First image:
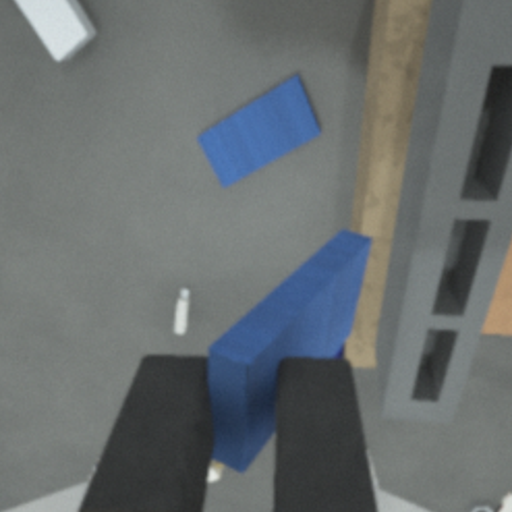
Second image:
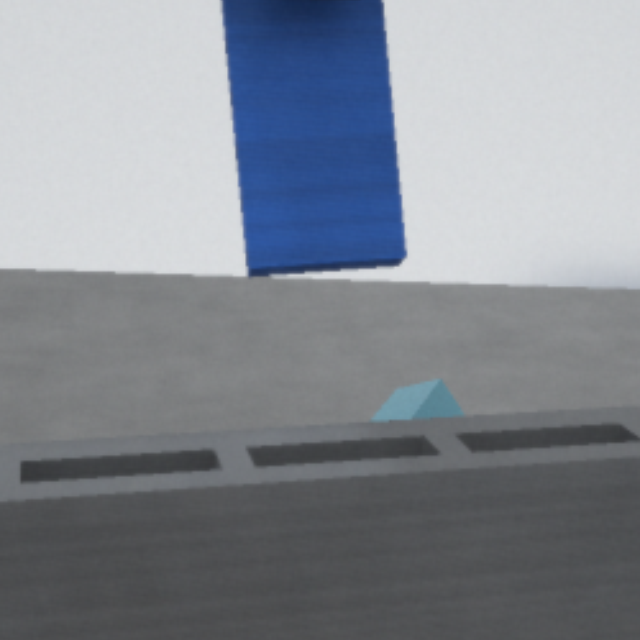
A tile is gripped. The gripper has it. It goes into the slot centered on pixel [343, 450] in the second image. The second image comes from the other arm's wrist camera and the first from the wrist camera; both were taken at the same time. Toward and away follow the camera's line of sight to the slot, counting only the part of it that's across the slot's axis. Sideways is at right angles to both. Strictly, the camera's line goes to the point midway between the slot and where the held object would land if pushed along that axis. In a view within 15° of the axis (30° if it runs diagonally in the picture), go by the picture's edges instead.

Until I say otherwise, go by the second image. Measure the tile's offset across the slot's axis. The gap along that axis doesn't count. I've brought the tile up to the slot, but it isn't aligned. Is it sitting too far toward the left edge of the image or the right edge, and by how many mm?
The left edge, 2.4 mm
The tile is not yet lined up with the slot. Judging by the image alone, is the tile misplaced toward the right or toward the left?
Toward the left
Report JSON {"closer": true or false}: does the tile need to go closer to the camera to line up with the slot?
{"closer": true}
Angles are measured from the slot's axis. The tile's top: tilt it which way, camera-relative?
Toward the camera.
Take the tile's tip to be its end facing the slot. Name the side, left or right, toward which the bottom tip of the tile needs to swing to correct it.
left
